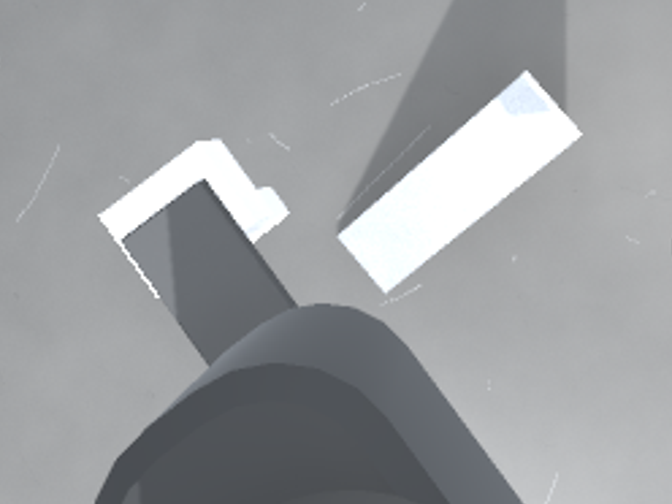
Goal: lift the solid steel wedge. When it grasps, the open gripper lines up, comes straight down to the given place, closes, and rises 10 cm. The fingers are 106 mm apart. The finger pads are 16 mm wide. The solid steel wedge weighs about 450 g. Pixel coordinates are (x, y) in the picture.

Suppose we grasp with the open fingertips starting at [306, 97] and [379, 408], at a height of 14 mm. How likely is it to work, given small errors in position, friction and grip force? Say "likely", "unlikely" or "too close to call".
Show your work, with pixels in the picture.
Way in: clear.
Between the pads: nothing. They close 5 mm short of it.
Answer: unlikely
